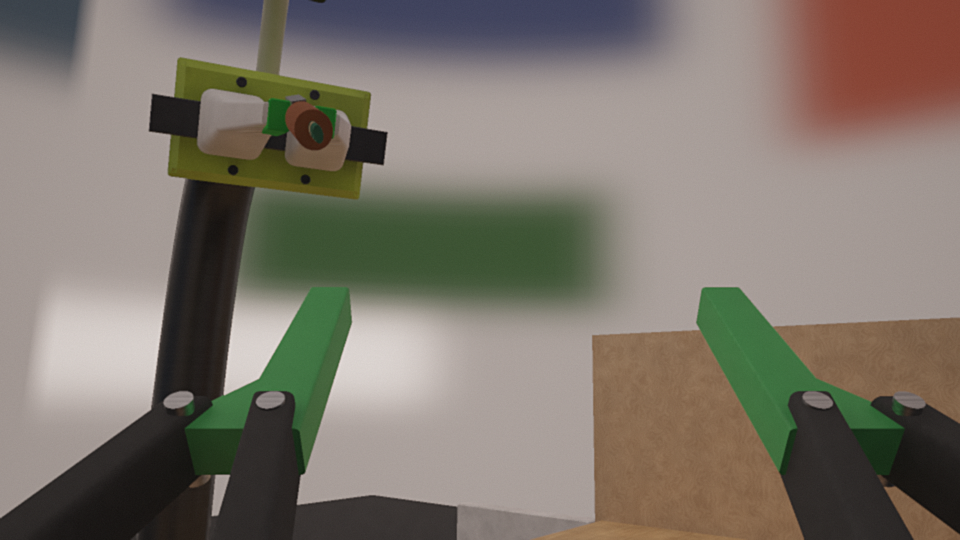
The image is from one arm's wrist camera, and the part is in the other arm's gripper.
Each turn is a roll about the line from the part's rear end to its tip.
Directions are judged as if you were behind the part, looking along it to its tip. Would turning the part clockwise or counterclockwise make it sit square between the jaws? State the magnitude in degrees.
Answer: 18° counterclockwise
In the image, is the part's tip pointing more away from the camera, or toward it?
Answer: Toward
